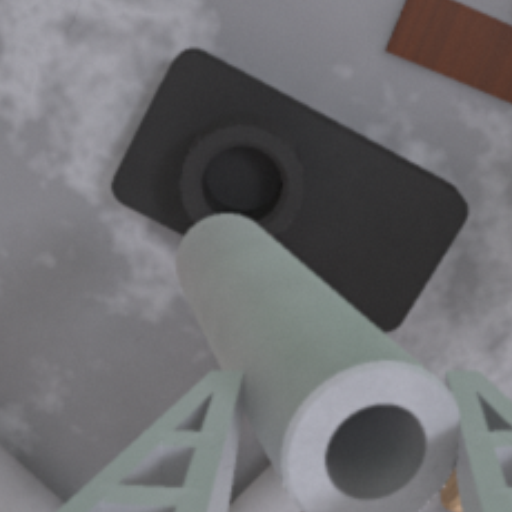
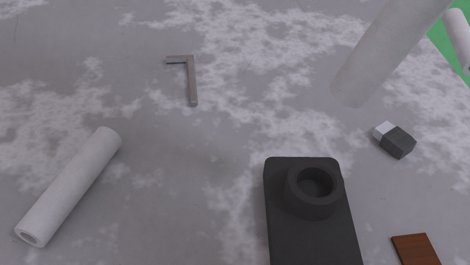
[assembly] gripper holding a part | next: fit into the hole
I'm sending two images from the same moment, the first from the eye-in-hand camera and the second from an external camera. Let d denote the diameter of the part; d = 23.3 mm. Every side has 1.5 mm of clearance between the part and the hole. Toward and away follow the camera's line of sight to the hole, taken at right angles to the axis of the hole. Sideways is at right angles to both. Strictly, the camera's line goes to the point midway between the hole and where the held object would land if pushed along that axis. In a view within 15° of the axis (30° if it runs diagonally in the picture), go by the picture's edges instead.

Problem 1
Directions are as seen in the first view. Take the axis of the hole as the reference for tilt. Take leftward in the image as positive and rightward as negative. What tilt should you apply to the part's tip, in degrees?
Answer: -12.2°
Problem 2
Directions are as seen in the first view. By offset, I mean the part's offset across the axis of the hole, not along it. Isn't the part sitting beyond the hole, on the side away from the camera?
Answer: No
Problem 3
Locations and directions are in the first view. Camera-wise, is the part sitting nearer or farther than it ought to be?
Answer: nearer
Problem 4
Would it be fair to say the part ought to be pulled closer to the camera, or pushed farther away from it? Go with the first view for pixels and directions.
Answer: pushed
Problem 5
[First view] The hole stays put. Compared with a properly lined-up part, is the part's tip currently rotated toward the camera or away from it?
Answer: The tip is rotated 9.8° away from the camera.
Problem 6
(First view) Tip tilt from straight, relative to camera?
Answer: 9.8° away from the camera.
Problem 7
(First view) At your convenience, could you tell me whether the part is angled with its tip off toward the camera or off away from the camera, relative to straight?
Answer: Away
